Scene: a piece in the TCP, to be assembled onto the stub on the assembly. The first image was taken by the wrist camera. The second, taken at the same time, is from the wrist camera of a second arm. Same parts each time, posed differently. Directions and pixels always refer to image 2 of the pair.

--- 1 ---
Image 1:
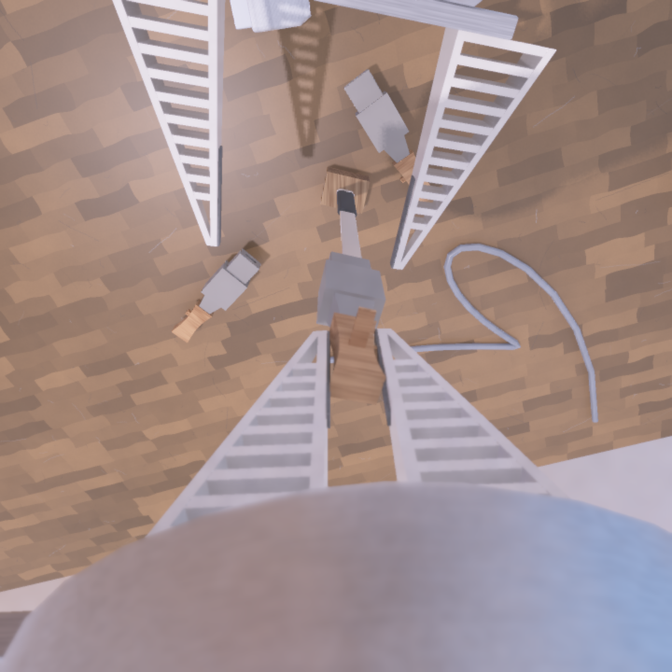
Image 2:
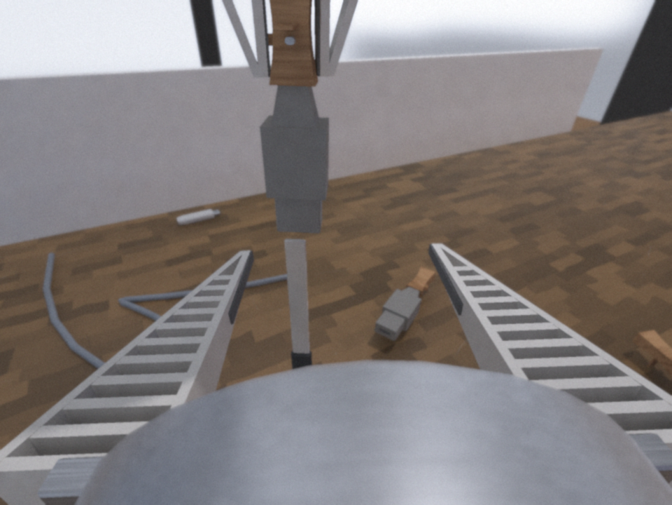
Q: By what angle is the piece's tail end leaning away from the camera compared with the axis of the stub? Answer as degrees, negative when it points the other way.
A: 0
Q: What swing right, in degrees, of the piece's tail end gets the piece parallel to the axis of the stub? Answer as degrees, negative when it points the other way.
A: 0
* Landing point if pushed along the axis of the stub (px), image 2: (300, 239)
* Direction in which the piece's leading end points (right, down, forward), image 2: [-0.02, 0.82, 0.57]

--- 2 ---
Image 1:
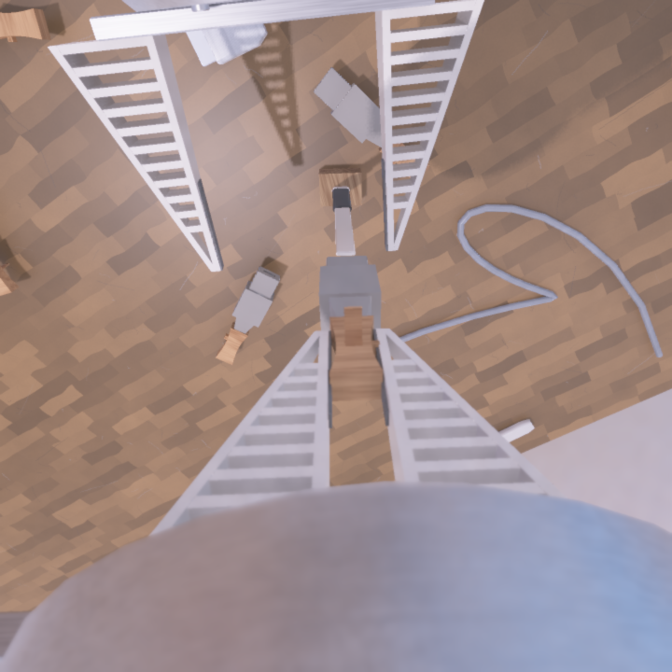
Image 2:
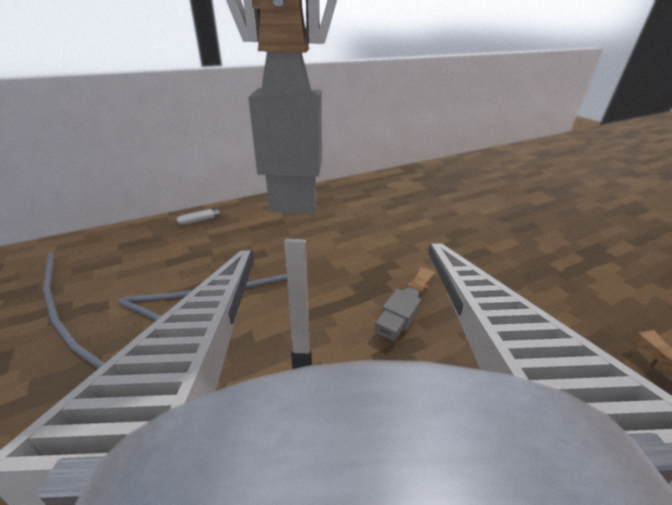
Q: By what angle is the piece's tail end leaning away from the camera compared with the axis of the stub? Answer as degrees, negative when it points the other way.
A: 0
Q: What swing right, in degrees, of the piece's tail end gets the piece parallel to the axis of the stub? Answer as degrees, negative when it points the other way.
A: 0
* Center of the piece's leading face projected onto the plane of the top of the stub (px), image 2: (295, 239)
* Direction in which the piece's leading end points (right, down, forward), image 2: [-0.02, 0.81, 0.58]

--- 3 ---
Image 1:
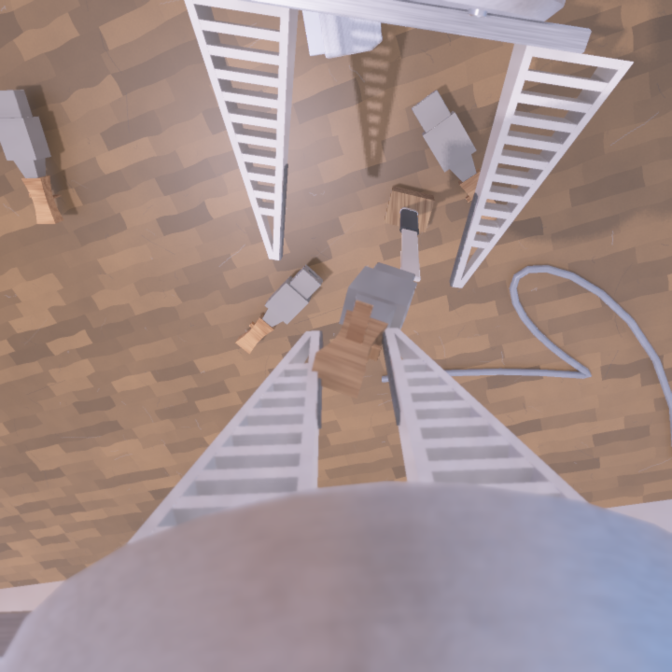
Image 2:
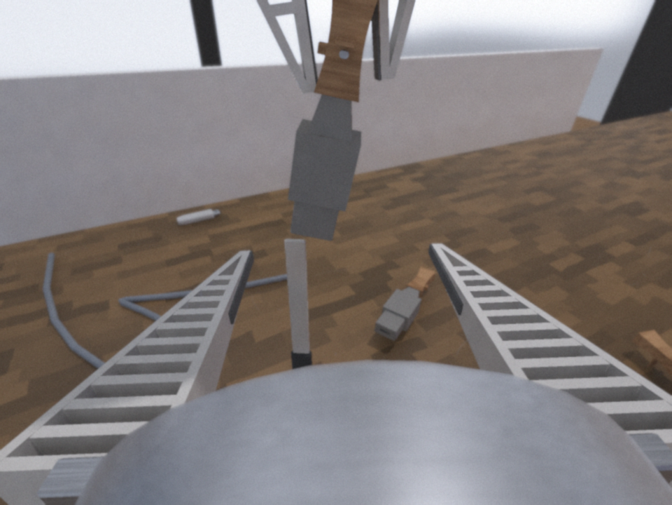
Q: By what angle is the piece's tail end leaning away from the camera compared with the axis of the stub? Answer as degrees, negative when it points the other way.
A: -2
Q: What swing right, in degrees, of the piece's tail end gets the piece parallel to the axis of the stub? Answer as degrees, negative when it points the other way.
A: -10
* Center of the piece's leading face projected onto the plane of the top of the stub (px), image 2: (312, 240)
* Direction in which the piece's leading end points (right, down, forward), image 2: [-0.19, 0.79, 0.58]
